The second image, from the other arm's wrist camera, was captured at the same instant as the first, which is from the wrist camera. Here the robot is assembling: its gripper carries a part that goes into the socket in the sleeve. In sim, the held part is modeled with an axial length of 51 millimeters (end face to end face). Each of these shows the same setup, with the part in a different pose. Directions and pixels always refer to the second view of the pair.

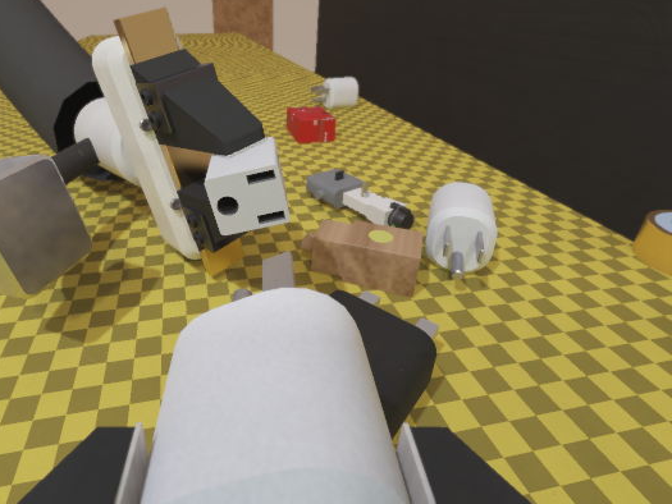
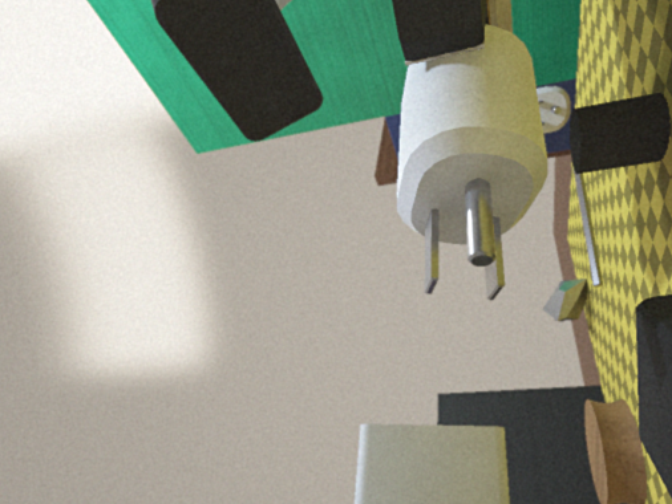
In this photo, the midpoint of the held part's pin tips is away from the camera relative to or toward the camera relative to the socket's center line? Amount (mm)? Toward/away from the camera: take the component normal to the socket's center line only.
Away, 3.4 mm
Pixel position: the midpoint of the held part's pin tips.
(471, 277)
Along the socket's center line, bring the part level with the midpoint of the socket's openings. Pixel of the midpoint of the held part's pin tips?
(479, 443)

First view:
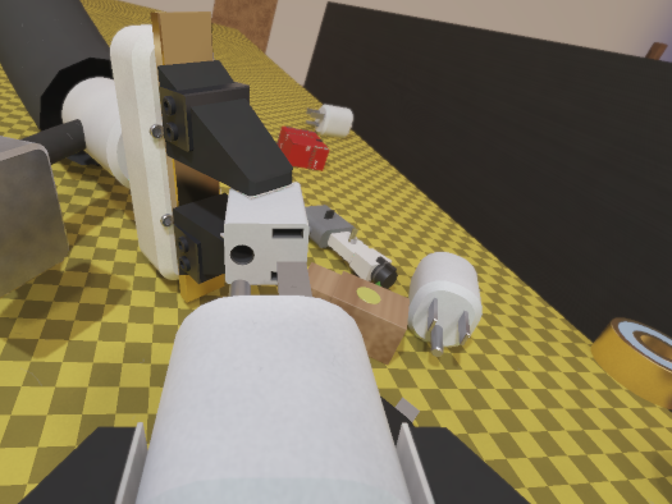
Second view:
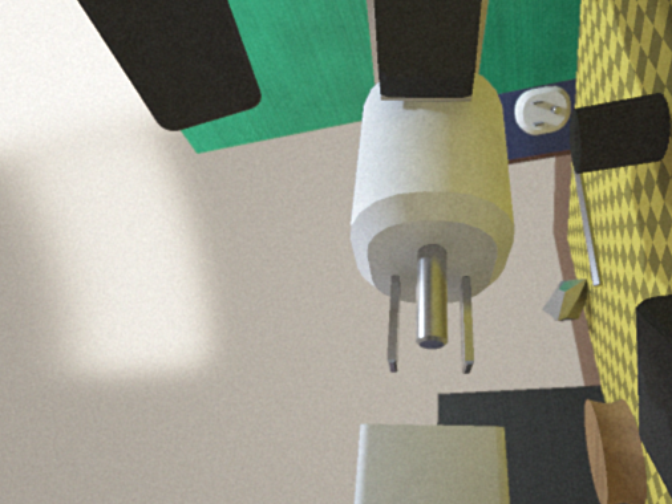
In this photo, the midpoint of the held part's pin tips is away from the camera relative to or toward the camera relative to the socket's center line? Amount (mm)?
0.0 mm
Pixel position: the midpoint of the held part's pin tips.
(430, 358)
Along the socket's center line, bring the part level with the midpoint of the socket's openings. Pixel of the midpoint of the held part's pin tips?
(430, 438)

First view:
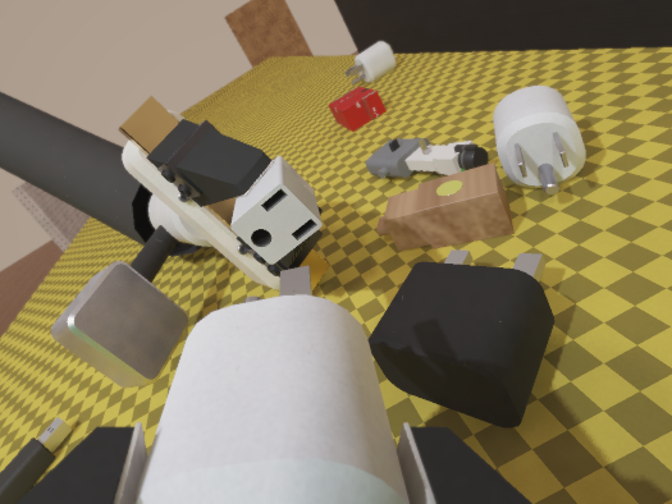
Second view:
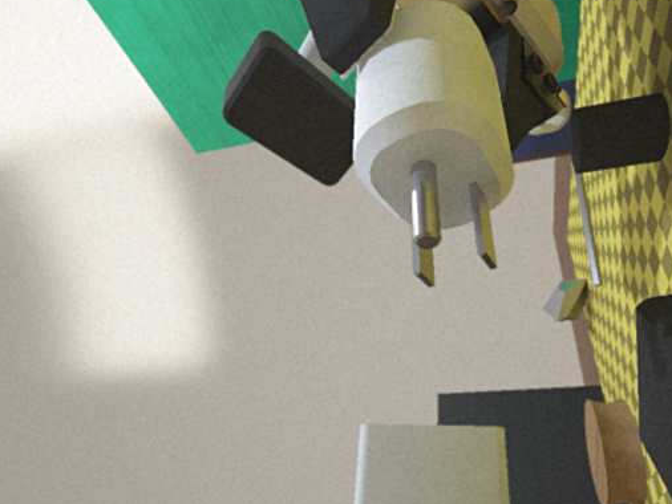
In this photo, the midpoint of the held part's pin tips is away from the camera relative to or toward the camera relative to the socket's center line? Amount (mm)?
Toward, 1.0 mm
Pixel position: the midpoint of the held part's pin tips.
(443, 259)
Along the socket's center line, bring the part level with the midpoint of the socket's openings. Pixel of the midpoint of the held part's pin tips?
(444, 437)

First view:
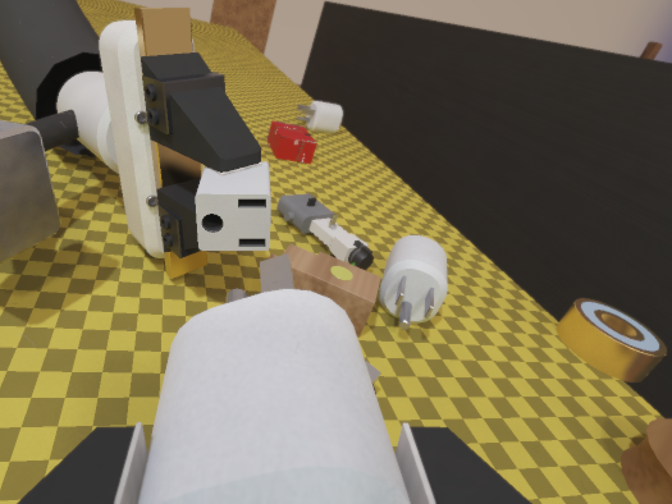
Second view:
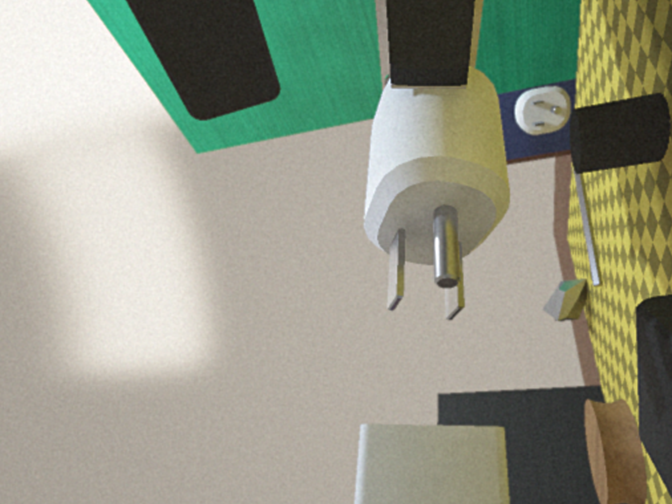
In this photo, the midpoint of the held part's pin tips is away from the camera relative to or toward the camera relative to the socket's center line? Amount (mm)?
Away, 7.7 mm
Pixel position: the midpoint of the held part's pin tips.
(435, 298)
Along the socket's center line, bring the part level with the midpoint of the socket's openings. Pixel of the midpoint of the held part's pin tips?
(435, 447)
